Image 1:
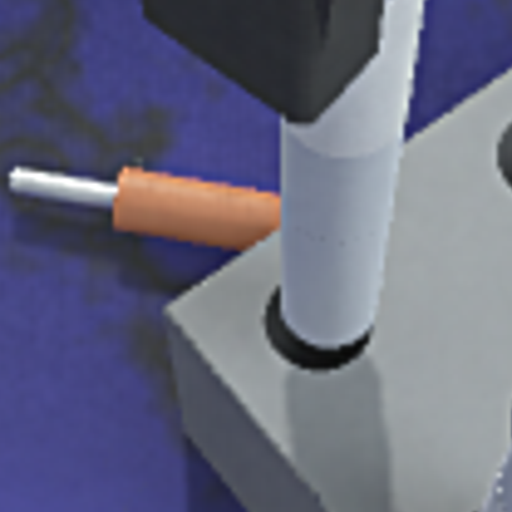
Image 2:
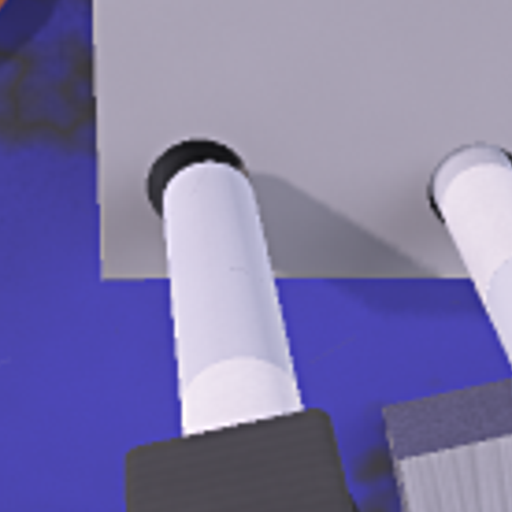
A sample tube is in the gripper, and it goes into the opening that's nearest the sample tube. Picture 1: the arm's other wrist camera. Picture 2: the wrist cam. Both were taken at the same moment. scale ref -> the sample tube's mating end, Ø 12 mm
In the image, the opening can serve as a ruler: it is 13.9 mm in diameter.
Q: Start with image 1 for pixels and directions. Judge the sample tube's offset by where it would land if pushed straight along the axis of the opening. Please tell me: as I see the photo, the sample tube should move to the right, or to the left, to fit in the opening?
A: To the left
